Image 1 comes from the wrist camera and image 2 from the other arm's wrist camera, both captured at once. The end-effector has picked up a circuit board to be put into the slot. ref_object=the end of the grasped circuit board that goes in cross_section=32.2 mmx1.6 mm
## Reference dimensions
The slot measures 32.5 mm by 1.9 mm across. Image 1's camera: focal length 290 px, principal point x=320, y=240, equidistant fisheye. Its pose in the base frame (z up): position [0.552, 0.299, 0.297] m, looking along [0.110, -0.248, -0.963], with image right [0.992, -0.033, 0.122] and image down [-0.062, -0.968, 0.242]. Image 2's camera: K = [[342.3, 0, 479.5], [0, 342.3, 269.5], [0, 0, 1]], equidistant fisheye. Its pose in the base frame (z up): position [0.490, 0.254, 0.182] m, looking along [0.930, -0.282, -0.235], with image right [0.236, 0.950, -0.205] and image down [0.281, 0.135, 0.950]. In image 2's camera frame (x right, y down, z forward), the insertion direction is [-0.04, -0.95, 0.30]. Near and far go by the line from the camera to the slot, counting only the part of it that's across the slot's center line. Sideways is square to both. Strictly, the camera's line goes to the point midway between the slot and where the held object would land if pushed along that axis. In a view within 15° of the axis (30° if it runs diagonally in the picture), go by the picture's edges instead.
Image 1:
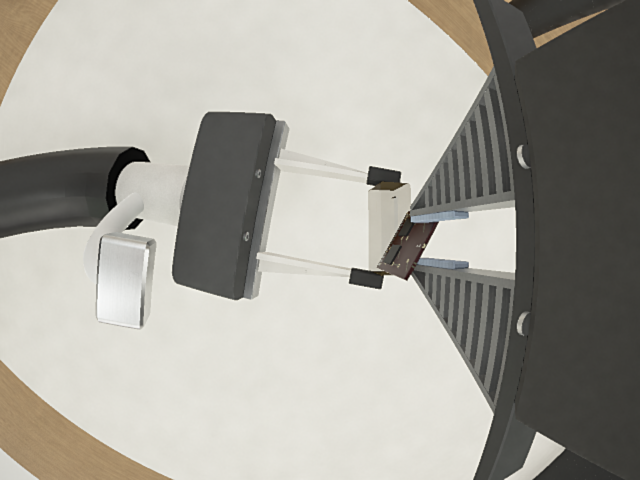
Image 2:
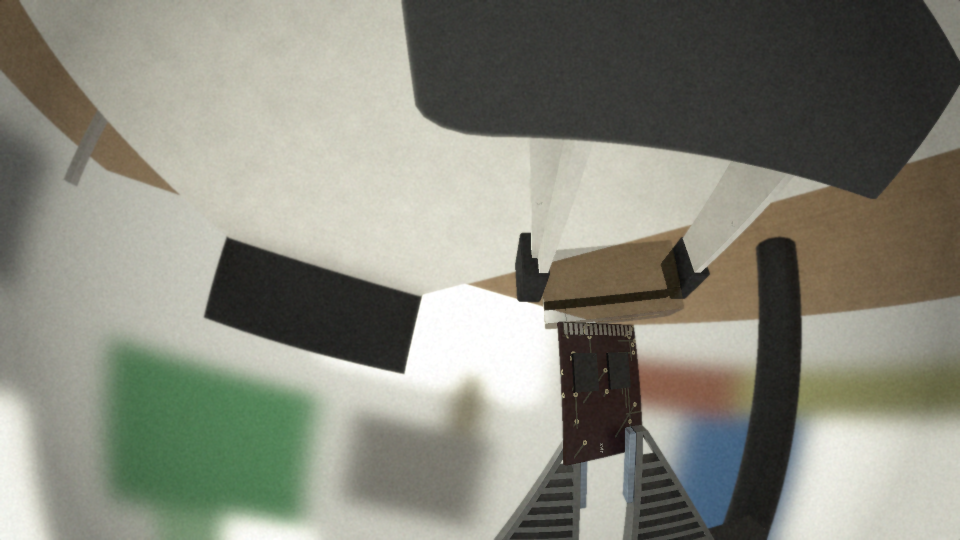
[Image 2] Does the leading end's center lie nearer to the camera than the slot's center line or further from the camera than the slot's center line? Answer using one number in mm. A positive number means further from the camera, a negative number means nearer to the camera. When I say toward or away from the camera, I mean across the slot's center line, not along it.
-3.4
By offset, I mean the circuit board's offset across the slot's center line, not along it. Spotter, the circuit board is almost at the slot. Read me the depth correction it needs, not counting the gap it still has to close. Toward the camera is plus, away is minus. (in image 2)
-3.4 mm
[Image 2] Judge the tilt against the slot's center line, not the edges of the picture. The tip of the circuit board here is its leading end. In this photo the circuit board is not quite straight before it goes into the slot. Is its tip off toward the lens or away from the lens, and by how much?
Away from the lens, 5°
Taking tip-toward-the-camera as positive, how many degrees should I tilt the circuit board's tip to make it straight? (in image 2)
5 degrees
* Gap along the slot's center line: 1.0 mm
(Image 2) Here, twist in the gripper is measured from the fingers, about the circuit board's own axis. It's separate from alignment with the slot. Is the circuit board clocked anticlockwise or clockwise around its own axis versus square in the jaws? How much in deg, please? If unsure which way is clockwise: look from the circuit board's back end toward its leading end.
30° clockwise
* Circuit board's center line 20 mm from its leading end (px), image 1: x=406, y=240
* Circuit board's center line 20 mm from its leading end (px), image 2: x=603, y=384
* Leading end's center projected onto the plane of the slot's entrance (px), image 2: x=598, y=320
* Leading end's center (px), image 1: x=393, y=239
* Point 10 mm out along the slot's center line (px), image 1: x=404, y=227
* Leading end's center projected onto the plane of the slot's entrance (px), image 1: x=392, y=239
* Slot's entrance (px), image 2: x=613, y=320
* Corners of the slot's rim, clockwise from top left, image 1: x=394, y=196, x=397, y=196, x=398, y=260, x=395, y=260
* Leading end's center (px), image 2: x=598, y=323
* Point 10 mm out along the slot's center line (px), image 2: x=616, y=349
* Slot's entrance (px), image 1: x=396, y=228
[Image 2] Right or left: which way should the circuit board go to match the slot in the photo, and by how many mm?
Right, 5.2 mm
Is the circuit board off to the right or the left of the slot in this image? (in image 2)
The left
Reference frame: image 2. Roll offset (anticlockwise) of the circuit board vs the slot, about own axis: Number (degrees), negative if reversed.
-30
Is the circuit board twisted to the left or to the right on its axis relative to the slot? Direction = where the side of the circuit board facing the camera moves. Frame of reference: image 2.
Right
